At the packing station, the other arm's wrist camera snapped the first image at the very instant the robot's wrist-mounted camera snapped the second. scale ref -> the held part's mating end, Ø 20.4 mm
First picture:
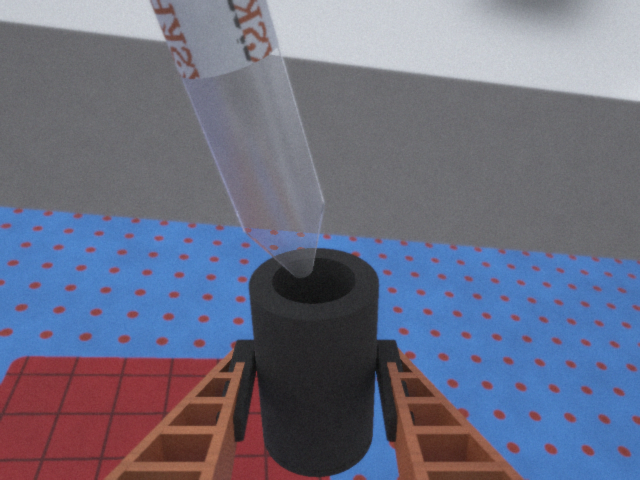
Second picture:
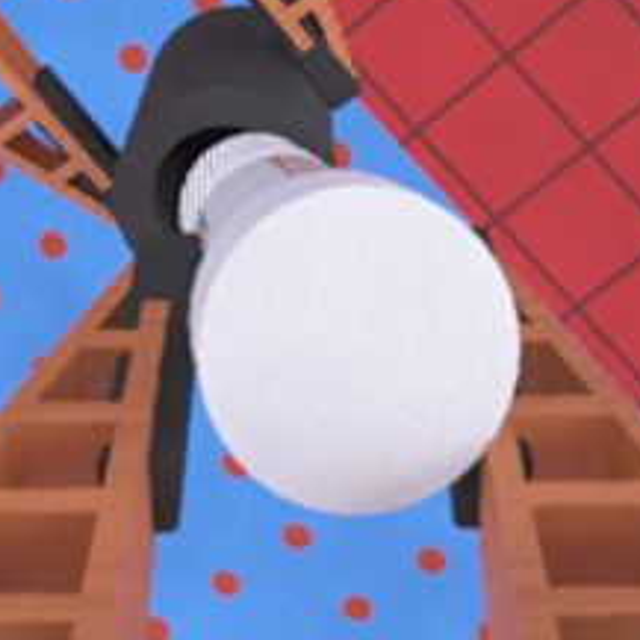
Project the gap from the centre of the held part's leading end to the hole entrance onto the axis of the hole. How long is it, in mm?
1.6 mm

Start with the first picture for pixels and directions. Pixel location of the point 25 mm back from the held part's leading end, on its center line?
(274,190)

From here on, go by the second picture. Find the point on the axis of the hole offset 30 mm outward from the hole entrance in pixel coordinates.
(214,273)

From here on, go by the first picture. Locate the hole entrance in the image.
(313,279)

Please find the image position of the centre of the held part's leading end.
(302,271)

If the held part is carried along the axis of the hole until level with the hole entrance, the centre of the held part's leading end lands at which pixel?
(303,276)

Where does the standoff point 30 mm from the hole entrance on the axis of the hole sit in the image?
(310,169)

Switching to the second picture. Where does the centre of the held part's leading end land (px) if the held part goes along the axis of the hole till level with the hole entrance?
(245,192)

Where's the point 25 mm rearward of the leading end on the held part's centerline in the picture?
(260,215)

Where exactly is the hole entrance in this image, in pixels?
(225,195)

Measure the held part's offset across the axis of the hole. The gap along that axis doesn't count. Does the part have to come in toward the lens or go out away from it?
out

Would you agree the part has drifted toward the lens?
Yes

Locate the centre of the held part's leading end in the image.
(245,195)

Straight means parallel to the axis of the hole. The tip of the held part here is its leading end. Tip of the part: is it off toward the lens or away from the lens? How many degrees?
Away from the lens, 14°

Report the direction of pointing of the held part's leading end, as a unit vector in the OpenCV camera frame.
[-0.11, 0.06, 0.99]

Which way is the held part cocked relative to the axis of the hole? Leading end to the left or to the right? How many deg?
5° left
